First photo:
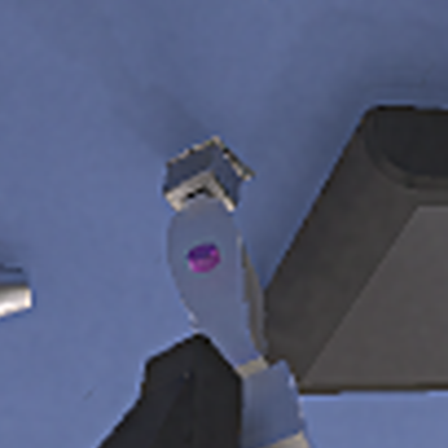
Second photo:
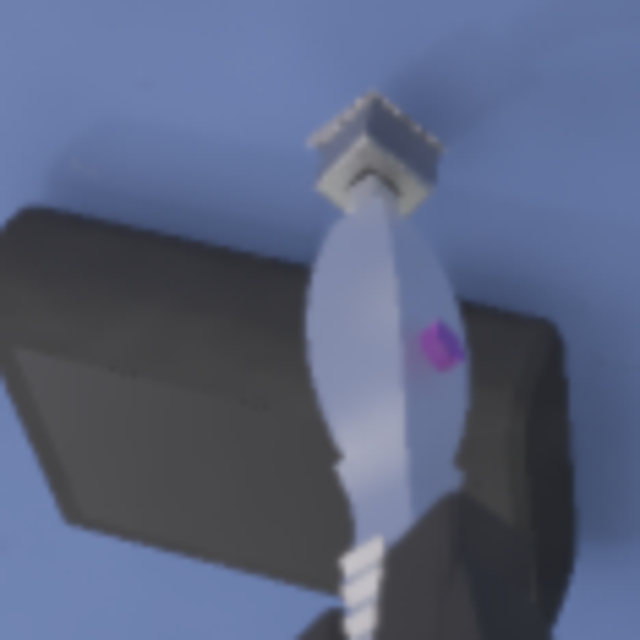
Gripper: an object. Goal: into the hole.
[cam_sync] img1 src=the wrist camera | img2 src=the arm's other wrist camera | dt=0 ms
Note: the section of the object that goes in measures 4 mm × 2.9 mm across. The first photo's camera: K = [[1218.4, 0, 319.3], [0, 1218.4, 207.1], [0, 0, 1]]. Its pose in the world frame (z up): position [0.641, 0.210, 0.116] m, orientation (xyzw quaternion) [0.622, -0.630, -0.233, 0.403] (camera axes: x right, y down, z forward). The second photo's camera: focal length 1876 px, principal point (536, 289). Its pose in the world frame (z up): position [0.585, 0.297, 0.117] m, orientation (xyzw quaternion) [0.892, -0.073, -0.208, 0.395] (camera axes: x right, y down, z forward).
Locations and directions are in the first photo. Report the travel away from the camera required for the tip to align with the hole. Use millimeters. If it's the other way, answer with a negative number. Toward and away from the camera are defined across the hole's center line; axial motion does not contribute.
0

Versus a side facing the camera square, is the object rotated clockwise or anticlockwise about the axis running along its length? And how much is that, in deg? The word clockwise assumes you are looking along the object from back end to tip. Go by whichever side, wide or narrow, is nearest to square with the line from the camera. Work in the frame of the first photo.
Unclear from this view: somewhere between 19° clockwise and 25° anticlockwise. A closer look or another angle would help.

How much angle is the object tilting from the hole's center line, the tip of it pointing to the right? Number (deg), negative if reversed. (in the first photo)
-10

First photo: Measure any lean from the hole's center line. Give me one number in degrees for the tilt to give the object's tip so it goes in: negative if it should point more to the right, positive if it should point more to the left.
-10°

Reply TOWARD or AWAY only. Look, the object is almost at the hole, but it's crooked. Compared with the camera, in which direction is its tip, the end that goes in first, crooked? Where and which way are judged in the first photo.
AWAY

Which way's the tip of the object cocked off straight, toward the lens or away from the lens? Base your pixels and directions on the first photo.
Away

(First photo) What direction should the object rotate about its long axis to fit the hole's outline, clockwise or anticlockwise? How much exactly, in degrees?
Can't tell exactly from this view: somewhere between 8° clockwise and 25° anticlockwise. A closer look or another angle would help.
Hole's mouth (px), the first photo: (199, 201)
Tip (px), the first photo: (198, 203)
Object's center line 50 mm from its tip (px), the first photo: (243, 399)
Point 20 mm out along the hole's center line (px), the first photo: (185, 277)
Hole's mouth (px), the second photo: (374, 190)
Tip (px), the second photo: (373, 193)
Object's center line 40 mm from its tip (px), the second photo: (403, 503)
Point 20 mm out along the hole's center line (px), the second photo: (354, 299)
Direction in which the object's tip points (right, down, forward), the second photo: [-0.12, -0.63, 0.77]
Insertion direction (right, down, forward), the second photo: [0.01, -0.50, 0.87]
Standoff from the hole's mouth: 1 mm
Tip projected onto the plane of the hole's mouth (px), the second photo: (373, 190)
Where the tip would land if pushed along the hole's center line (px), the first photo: (199, 201)

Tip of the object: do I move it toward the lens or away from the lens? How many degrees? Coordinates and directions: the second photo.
Away from the lens, 8°

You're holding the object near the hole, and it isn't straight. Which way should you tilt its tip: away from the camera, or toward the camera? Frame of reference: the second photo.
away
